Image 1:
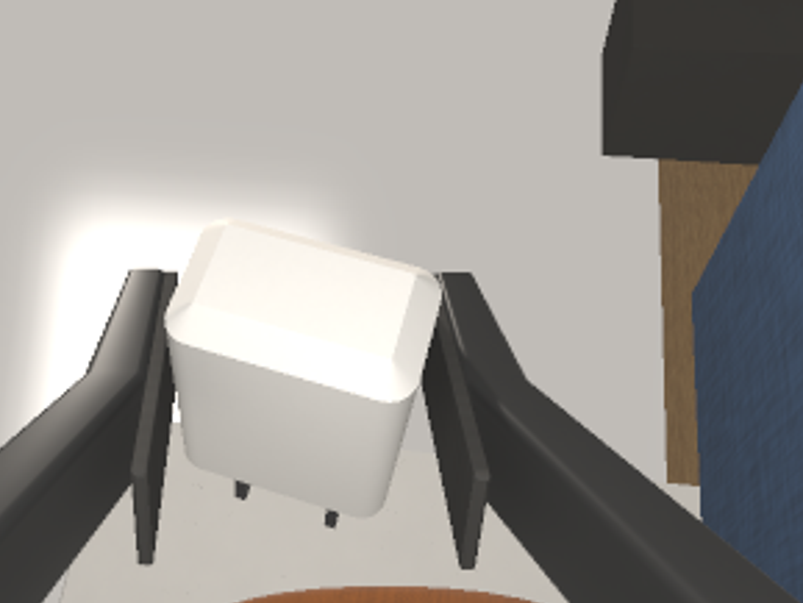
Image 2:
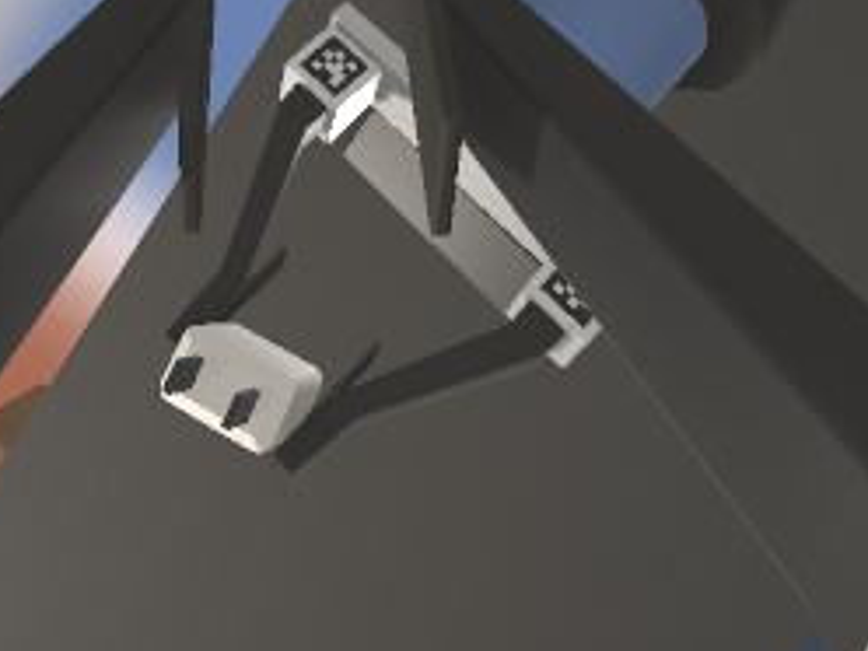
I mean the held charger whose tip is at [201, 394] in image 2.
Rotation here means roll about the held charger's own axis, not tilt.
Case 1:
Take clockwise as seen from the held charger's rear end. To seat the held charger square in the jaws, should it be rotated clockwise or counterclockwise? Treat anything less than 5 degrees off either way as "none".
counterclockwise
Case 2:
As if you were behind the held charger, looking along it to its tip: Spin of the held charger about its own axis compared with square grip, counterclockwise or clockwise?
clockwise
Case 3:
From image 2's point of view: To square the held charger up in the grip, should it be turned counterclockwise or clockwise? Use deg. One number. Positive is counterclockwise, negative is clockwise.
-17.5
